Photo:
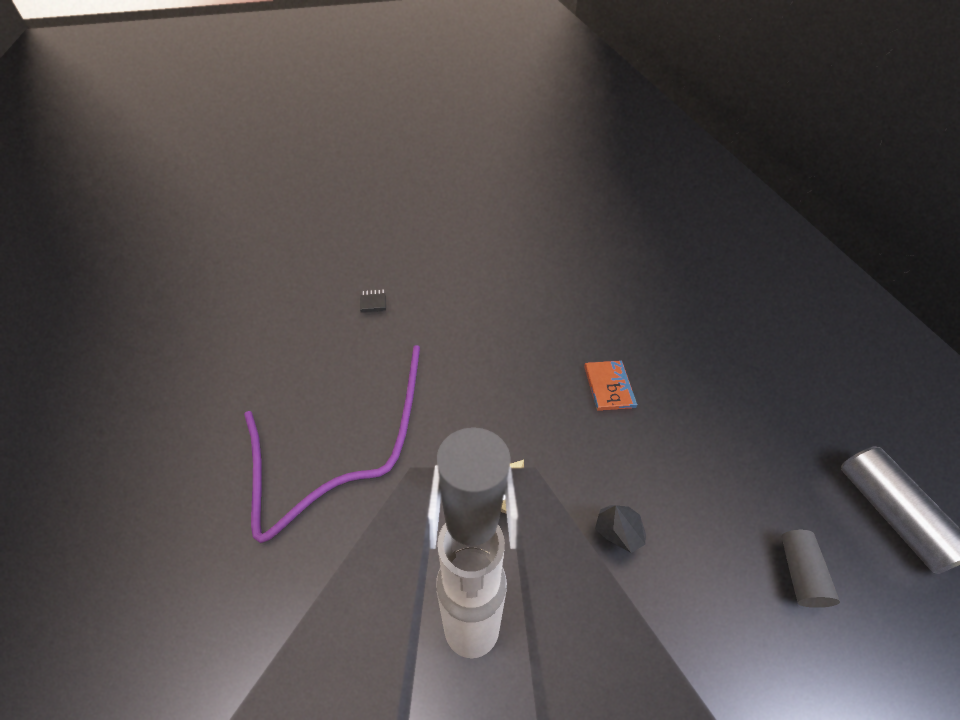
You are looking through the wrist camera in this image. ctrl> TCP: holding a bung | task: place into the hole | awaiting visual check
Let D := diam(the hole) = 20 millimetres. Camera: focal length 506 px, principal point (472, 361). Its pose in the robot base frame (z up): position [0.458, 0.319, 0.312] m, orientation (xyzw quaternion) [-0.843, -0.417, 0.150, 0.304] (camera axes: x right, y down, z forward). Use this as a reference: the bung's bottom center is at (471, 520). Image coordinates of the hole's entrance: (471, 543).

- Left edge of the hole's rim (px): (443, 543)
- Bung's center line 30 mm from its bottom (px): (473, 473)
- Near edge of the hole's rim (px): (471, 571)
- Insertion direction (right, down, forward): [0.00, 0.64, 0.77]
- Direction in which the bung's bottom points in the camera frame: [-0.01, 0.68, 0.74]
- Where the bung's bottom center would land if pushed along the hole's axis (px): (471, 543)

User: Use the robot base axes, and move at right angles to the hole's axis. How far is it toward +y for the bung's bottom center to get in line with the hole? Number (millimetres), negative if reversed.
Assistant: 0

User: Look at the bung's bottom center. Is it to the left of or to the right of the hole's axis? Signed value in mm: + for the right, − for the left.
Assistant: 0

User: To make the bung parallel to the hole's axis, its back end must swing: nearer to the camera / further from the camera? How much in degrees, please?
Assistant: Nearer, 3°

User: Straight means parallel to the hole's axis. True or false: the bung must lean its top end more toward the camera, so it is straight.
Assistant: True

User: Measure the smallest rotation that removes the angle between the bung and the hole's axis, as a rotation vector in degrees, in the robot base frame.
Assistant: [3, 2, 0]

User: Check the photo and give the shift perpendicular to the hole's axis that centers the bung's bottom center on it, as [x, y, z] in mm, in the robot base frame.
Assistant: [-0.3, -0.1, 0.0]
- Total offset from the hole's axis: 0 mm
